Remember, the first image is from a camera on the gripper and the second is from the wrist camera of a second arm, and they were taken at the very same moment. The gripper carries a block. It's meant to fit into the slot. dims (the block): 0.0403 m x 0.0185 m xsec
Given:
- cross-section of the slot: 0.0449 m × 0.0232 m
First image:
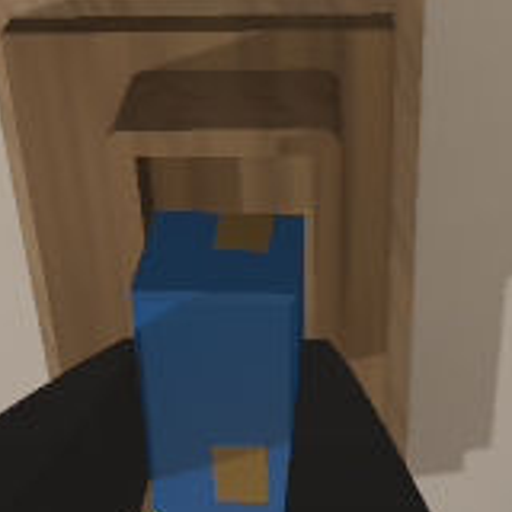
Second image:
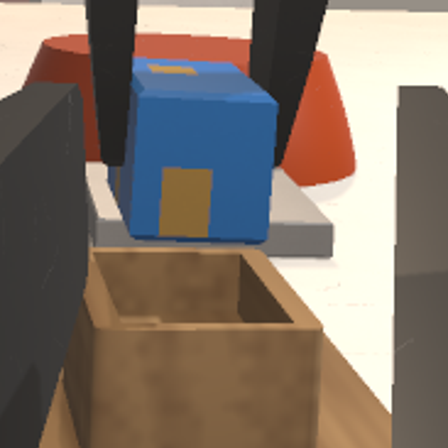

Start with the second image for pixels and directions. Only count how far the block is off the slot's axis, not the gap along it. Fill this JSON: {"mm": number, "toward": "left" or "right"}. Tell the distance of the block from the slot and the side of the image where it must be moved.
{"mm": 1.1, "toward": "right"}
